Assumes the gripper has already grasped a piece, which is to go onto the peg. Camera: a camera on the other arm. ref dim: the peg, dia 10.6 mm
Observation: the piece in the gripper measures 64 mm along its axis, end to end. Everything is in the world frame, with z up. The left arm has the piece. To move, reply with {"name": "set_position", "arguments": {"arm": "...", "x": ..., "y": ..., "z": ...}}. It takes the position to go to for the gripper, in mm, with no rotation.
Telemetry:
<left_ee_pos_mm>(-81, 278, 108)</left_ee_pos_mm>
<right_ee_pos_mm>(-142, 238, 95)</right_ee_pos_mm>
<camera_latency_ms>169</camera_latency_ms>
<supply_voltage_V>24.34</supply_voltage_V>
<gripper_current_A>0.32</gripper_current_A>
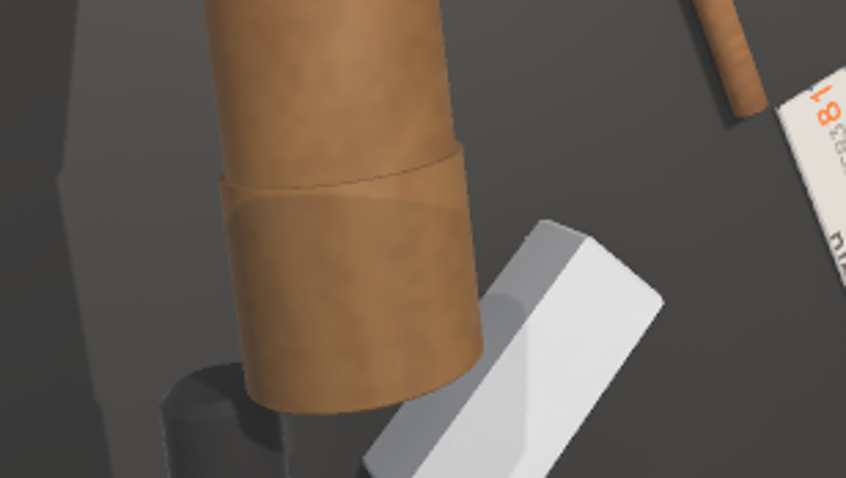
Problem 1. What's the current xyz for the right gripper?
(-142, 238, 95)
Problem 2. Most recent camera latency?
169 ms
